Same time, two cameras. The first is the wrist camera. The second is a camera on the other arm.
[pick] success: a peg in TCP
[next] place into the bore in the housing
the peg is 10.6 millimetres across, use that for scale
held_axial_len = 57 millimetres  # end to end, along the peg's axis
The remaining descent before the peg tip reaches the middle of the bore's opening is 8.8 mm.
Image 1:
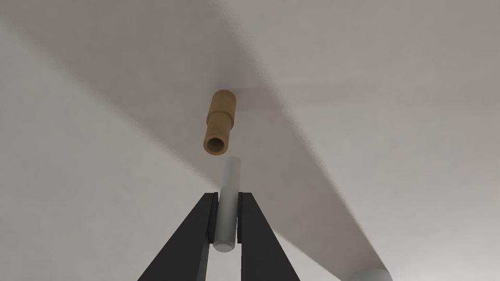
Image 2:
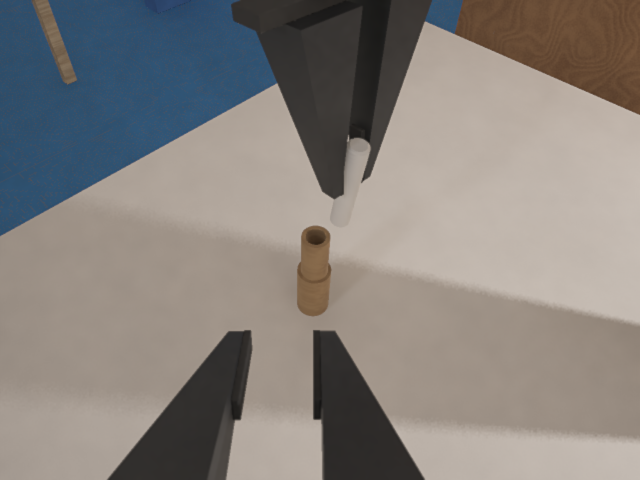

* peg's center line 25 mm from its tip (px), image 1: x=229, y=193
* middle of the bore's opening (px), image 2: x=315, y=236
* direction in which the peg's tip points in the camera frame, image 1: [0.04, -0.67, 0.74]
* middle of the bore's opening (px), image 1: x=215, y=145
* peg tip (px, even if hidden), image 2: x=339, y=220

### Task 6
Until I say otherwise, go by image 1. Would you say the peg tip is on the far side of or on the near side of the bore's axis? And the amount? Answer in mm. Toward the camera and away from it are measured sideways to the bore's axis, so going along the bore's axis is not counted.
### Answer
far side, 3.6 mm
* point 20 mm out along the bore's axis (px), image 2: x=317, y=210

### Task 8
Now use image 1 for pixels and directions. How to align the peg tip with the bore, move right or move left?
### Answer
left

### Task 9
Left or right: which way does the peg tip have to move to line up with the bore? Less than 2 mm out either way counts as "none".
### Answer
left
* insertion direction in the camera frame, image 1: [0.01, -0.55, 0.84]

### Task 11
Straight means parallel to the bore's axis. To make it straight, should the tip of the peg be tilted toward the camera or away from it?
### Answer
The tip should be tilted 9° away from the camera.

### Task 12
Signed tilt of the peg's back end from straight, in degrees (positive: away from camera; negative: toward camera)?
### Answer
+9°
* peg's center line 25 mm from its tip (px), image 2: x=347, y=190
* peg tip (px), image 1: x=233, y=161
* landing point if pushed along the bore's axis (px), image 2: x=338, y=231
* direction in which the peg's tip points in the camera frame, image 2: [-0.12, 0.54, 0.83]
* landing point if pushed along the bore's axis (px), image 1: x=234, y=152

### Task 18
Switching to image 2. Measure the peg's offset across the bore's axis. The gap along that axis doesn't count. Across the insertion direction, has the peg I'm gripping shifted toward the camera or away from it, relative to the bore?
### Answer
It has shifted away from the camera.

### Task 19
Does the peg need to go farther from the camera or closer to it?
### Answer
Closer to the camera, by 4.8 mm.
